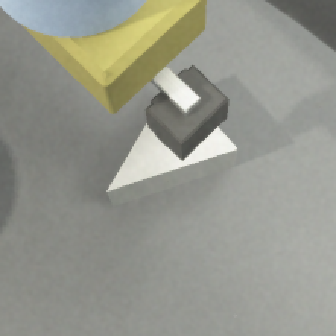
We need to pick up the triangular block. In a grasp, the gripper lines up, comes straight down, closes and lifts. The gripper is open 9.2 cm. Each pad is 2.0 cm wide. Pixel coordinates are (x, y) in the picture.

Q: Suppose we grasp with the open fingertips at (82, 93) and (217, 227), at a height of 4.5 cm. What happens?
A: The fingers miss it, and close on air.
